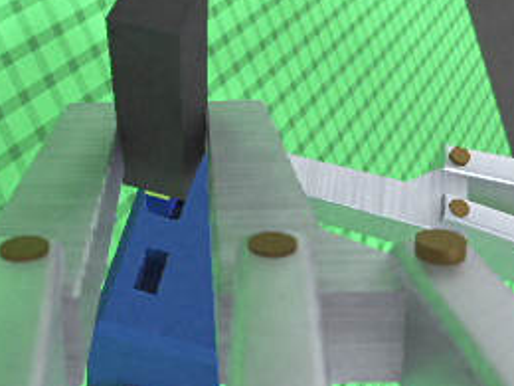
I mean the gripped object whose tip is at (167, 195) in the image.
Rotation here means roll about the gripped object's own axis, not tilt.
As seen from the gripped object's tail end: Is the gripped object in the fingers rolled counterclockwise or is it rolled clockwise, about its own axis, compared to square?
Clockwise

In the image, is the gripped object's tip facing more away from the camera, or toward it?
Away
